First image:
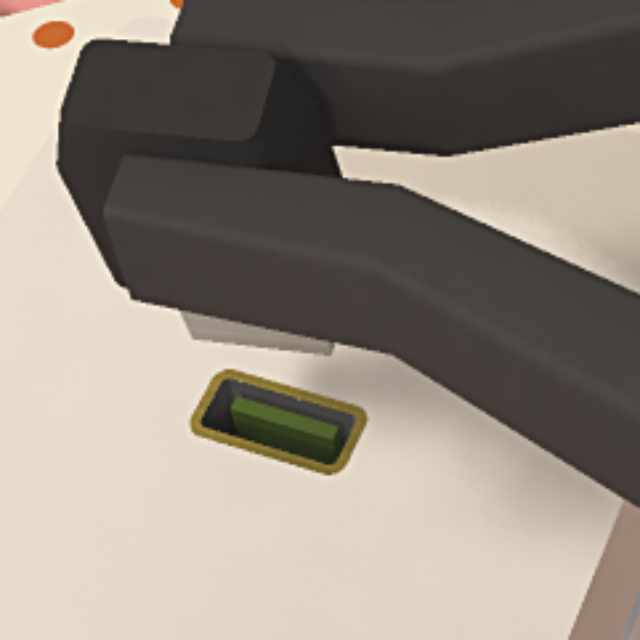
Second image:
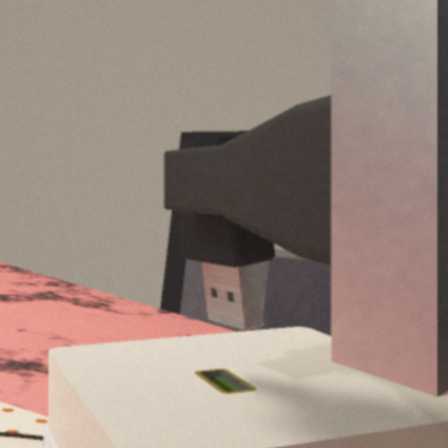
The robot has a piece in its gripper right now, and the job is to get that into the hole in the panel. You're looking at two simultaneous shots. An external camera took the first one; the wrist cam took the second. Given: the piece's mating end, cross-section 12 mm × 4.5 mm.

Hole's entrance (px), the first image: (278, 421)
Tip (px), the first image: (267, 324)
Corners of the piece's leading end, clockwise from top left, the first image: (205, 292), (344, 308), (332, 357), (191, 340)
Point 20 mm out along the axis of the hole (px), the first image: (238, 279)
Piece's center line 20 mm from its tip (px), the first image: (213, 196)
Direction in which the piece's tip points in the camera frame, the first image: [0.15, 0.58, 0.80]
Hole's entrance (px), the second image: (224, 380)
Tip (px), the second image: (235, 322)
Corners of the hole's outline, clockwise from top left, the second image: (198, 372), (222, 369), (252, 389), (226, 392)
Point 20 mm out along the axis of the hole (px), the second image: (224, 272)
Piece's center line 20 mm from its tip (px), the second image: (223, 216)
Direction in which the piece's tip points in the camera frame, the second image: [0.11, 0.99, 0.05]
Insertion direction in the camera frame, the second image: [0.00, 1.00, 0.00]
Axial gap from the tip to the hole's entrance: 10.6 mm
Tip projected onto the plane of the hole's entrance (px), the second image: (235, 378)
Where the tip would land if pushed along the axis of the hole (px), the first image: (287, 397)
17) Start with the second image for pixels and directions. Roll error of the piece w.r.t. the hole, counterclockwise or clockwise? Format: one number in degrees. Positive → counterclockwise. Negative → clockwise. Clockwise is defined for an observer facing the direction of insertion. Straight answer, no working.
+10
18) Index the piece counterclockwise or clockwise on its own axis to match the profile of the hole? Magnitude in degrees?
10° clockwise
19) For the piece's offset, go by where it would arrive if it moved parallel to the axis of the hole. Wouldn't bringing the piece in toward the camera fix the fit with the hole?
Yes
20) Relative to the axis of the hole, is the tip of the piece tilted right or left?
Right
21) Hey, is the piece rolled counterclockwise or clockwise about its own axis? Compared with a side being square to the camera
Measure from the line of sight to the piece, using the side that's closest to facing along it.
Counterclockwise
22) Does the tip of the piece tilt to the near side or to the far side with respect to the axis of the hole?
Far side
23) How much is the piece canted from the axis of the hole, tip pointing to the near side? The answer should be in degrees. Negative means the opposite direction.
-3
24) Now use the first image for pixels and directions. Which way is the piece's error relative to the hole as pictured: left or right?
Right
